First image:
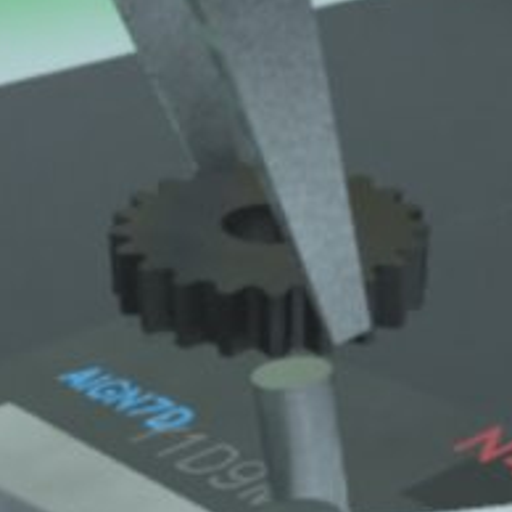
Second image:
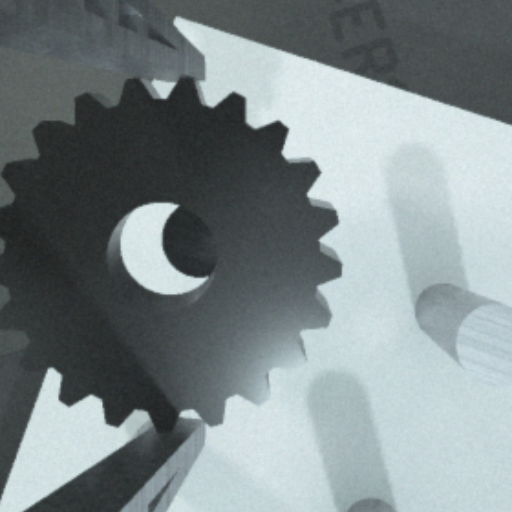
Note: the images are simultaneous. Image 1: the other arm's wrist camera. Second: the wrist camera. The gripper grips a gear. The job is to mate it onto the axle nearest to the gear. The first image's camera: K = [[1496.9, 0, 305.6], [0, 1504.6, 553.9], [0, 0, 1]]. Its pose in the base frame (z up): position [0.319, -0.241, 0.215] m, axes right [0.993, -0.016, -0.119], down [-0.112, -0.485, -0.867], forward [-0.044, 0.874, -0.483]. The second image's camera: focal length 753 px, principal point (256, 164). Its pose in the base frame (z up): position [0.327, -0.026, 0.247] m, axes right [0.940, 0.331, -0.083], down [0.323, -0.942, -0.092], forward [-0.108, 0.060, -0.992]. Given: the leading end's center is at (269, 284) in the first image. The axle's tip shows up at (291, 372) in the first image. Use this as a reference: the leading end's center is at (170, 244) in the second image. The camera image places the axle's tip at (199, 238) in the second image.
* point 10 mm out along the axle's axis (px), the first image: (283, 308)
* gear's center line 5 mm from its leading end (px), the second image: (166, 251)
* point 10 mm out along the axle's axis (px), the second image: (188, 238)
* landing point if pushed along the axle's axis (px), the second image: (188, 243)
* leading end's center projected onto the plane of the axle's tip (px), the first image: (282, 377)

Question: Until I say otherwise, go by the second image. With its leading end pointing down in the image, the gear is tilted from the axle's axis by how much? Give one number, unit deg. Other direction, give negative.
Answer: -9

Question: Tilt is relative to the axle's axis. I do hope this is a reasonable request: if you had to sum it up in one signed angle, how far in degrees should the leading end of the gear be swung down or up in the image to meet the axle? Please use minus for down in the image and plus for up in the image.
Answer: -9°

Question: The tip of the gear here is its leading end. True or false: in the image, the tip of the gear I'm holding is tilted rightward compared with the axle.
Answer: False

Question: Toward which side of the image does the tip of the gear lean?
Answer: Left

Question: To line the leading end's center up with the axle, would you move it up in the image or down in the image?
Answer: up

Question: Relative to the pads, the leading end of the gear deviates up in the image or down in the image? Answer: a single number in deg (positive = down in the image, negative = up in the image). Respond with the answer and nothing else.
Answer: -4
